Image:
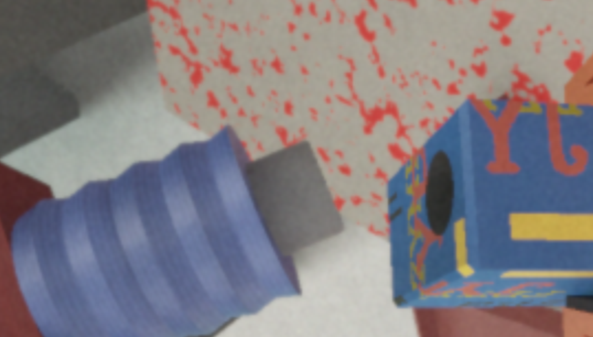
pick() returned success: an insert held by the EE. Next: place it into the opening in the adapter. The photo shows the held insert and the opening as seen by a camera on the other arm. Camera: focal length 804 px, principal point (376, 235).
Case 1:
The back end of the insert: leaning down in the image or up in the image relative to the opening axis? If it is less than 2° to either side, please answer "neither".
down
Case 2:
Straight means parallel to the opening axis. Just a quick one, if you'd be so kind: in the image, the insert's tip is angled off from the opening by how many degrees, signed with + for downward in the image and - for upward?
-24.0°
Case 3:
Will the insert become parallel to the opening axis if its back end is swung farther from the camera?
no
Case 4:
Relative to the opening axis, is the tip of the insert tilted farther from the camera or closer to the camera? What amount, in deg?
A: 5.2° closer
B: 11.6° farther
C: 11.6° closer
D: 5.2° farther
C
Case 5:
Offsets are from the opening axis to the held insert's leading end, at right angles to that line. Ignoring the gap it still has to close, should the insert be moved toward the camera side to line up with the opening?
No
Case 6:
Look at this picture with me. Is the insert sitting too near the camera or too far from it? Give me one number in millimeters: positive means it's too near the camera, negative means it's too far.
+13.6 mm
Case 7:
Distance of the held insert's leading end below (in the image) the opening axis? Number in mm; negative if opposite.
-0.6
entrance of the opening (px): (438, 193)
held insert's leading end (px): (327, 184)
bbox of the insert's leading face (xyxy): [308, 140, 345, 228]
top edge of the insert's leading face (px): (308, 140)
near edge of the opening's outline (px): (453, 193)
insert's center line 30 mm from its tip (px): (61, 294)
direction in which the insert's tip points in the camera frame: [0.92, -0.38, 0.03]
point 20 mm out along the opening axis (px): (282, 189)
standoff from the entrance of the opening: 17.2 mm
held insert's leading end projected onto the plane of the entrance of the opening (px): (479, 189)
